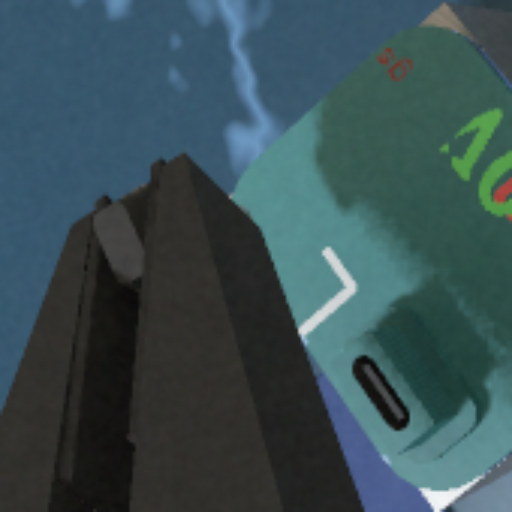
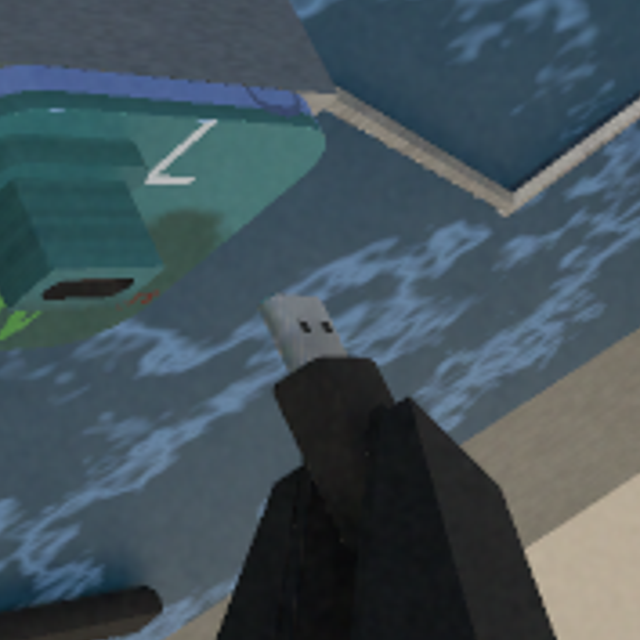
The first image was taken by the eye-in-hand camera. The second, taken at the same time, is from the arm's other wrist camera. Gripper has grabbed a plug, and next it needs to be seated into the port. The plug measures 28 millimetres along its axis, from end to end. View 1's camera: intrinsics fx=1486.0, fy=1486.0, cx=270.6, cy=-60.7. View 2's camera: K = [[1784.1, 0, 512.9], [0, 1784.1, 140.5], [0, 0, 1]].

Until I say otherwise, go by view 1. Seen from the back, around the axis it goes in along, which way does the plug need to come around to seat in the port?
Counterclockwise

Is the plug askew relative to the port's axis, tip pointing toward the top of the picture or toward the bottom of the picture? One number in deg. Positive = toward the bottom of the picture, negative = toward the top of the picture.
1

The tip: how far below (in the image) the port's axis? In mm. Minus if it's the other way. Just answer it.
-17.8

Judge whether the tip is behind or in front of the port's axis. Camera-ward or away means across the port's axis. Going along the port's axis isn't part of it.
Behind

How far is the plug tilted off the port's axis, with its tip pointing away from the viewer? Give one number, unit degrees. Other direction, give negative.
0

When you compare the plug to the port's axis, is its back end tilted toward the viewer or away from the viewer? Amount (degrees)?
0 deg
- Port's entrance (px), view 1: (380, 392)
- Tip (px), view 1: (252, 239)
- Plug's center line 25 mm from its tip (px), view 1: (135, 242)
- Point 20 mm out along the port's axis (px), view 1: (302, 417)
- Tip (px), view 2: (288, 300)
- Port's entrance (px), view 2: (88, 288)
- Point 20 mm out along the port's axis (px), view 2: (193, 525)
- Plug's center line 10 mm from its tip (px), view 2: (338, 404)
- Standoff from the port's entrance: 2.6 mm
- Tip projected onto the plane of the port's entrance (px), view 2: (275, 275)
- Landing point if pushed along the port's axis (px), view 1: (262, 239)
